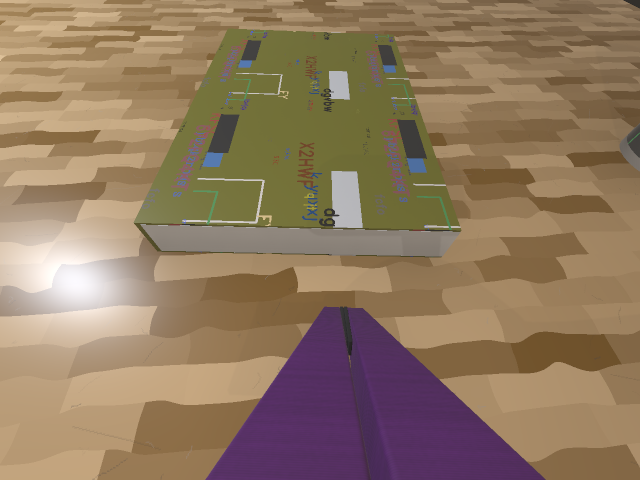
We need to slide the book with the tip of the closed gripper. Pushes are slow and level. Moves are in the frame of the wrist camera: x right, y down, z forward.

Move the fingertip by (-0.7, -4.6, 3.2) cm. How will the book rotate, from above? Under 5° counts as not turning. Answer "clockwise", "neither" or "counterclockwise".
neither
